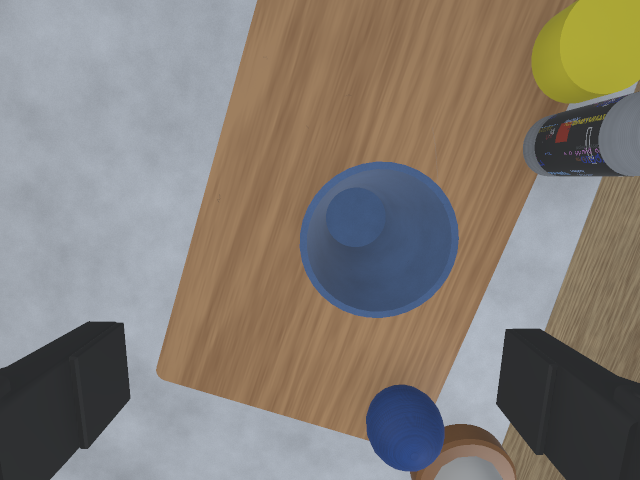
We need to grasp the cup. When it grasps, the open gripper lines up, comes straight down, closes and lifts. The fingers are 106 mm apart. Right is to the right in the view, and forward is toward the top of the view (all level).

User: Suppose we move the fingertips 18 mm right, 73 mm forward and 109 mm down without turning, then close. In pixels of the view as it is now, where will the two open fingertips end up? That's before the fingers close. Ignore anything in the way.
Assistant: (254, 138) and (442, 142)

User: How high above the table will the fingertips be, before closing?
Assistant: 76 mm

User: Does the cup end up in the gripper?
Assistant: No

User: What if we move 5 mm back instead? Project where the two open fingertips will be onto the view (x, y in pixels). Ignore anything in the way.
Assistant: (130, 378) and (497, 383)

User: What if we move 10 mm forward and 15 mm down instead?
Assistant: (151, 308) and (477, 313)

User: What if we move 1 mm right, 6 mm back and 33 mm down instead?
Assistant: (178, 329) and (454, 333)

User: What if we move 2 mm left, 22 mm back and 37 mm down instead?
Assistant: (179, 360) and (441, 364)

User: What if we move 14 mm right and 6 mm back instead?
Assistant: (178, 381) and (545, 386)

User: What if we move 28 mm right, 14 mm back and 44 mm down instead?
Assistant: (256, 335) and (507, 339)
